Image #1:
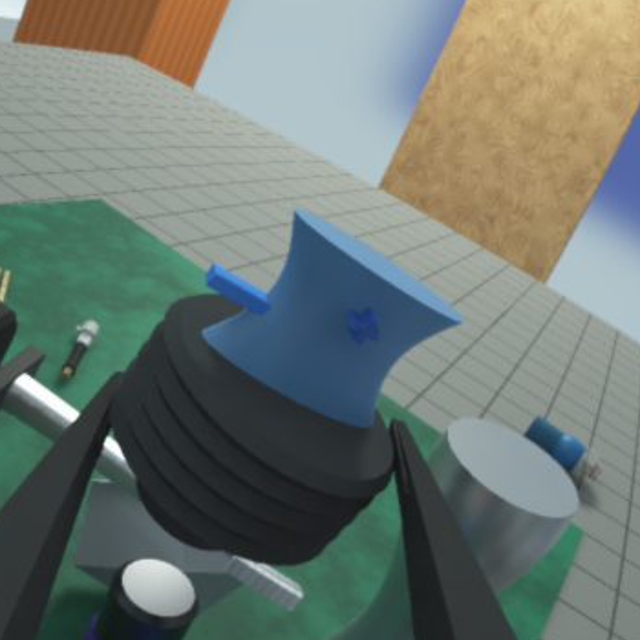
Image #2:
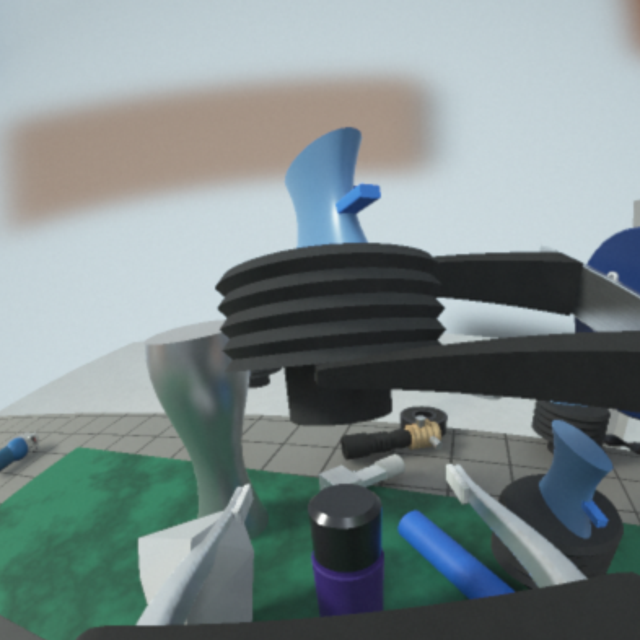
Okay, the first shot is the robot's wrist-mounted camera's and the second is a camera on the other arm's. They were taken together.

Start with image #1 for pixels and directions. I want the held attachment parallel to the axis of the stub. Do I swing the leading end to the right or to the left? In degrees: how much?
12 degrees right

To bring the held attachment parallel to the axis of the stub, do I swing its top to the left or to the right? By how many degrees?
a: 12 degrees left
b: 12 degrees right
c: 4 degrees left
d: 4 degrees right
a

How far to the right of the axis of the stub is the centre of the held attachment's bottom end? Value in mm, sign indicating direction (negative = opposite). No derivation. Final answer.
-2

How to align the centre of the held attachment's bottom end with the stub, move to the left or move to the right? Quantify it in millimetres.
2 mm right
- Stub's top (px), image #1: x=158, y=587
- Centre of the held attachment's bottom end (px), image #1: x=188, y=503
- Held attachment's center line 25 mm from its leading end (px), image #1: x=253, y=426
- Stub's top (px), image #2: x=344, y=499
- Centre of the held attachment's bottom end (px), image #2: x=341, y=414
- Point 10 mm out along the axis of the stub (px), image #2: x=342, y=470
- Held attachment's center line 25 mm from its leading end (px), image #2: x=332, y=317
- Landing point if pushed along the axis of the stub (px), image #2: x=346, y=503
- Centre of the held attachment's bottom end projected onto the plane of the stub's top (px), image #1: x=150, y=584
